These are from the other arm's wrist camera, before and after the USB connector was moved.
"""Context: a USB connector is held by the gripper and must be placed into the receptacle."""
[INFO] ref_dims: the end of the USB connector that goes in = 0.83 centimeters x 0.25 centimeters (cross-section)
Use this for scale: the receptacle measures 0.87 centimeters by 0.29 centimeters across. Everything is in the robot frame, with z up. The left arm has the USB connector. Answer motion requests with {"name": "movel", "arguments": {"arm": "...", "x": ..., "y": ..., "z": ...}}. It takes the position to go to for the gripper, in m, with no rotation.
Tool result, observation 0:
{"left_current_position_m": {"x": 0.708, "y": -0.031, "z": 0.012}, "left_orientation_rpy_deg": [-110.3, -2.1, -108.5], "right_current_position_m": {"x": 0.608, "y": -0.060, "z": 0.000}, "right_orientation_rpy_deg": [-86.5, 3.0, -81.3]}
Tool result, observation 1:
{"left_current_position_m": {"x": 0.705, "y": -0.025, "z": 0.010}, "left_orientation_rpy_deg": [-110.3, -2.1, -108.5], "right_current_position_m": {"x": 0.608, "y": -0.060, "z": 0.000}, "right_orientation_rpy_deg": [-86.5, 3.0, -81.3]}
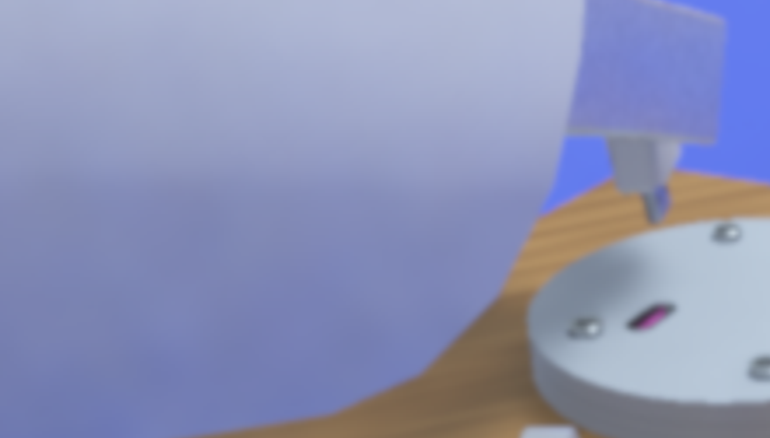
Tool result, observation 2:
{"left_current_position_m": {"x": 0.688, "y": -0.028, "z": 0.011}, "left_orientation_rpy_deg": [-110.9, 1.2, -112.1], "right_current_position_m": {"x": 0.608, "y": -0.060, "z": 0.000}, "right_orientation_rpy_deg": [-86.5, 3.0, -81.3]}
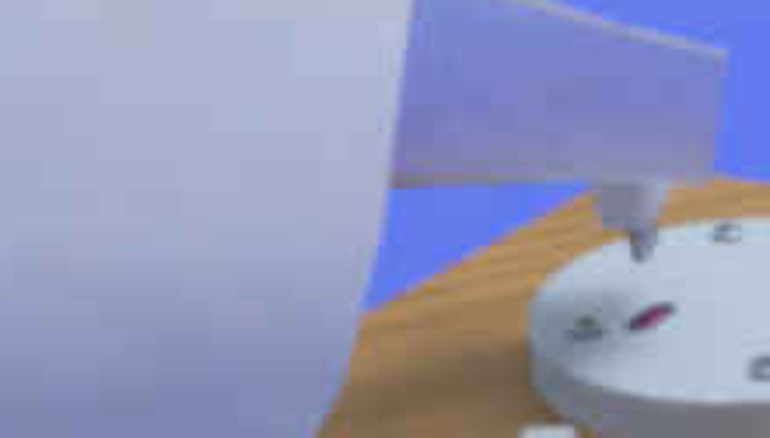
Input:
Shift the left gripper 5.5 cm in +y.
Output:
{"name": "movel", "arguments": {"arm": "left", "x": 0.688, "y": 0.027, "z": 0.011}}
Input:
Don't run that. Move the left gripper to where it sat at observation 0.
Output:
{"name": "movel", "arguments": {"arm": "left", "x": 0.708, "y": -0.031, "z": 0.012}}
